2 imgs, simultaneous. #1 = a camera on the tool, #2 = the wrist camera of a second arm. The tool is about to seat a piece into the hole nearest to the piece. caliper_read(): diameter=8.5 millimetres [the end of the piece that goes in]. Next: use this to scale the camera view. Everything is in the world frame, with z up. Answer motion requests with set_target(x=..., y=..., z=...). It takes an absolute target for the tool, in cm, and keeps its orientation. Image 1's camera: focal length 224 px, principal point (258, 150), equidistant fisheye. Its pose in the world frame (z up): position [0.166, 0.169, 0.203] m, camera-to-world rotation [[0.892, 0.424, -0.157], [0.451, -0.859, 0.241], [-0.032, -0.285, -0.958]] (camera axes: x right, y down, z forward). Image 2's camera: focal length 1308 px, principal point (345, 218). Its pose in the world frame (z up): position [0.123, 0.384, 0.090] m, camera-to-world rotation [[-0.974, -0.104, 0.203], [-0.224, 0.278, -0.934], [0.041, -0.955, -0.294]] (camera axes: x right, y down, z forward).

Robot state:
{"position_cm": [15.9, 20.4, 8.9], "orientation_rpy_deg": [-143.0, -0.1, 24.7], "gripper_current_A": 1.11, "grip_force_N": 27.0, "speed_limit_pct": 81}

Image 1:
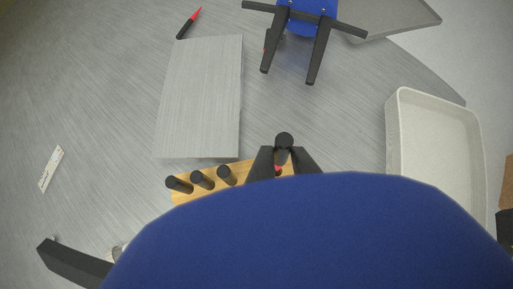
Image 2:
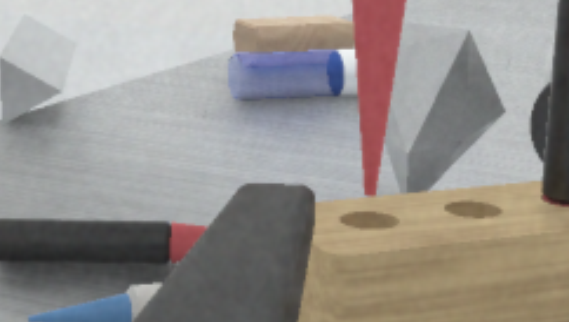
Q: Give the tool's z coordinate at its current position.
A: 8.9

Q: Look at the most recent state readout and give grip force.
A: 27.0 N
